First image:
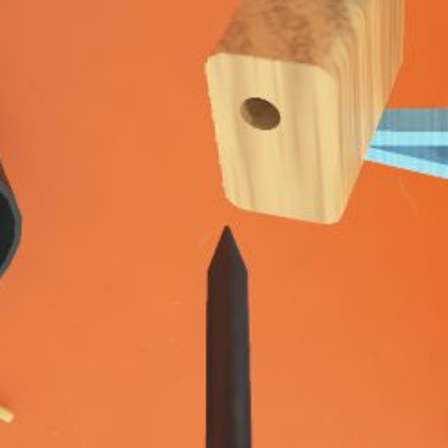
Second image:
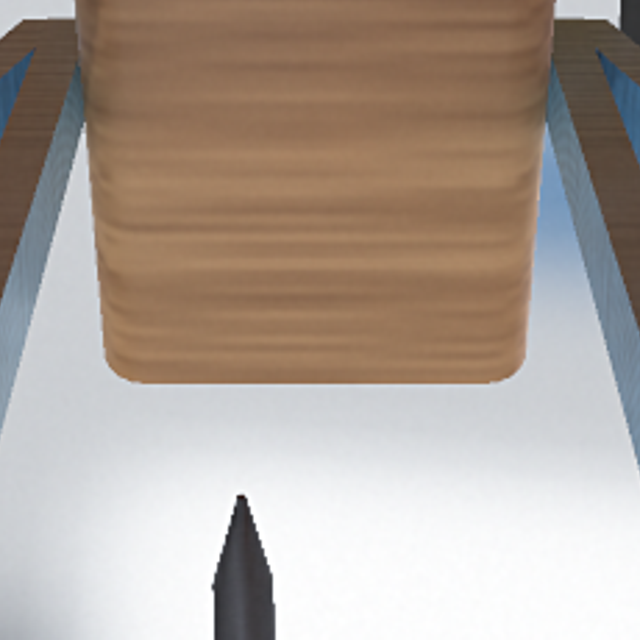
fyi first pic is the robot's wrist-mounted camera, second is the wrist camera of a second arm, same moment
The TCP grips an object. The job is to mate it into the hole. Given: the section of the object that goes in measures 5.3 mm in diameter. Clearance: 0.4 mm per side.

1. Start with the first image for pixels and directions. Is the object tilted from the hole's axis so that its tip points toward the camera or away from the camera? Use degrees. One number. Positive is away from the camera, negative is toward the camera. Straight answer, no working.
+8
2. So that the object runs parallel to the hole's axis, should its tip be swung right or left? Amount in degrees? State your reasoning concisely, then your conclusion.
Tip at (226, 227)
30 mm back along its center line: (228, 418)
If it were straight, that would be at (141, 410)
The difference has a component of 81.8 px right
At about 8.56 px/mm, that's 81.8 / 8.56 = 9.6 mm
Its back end leans asin(9.6 / 30) = 19° that way, so its tip points left
Answer: 19° right
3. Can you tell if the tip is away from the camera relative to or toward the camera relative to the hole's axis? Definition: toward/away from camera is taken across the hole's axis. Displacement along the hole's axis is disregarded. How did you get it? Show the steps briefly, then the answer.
The first image: tip at (226, 227), hole at (260, 114)
The second image: tip at (241, 496), hole at (245, 269)
Let g be the gap along the axis, d the offset away from the first image's camera, and s the offset to the right in the first image
s ≈ 2.6 mm
In the first image it looks 15.3 mm out along the axis: 0.72 g + 0.69 d - 0.01 s = 15.3
In the second image it looks -0.8 mm across the axis (right is positive): 0.94 d + 0.35 s = -0.8
Solving: g = 23.0 mm, d = -1.8 mm
Answer: toward
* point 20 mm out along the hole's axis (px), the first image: (213, 210)
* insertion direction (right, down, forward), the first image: [0.34, -0.75, 0.57]
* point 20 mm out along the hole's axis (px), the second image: (249, 441)
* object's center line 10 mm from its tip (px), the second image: (243, 603)
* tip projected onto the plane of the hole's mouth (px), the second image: (235, 298)
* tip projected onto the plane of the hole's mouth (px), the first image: (280, 113)
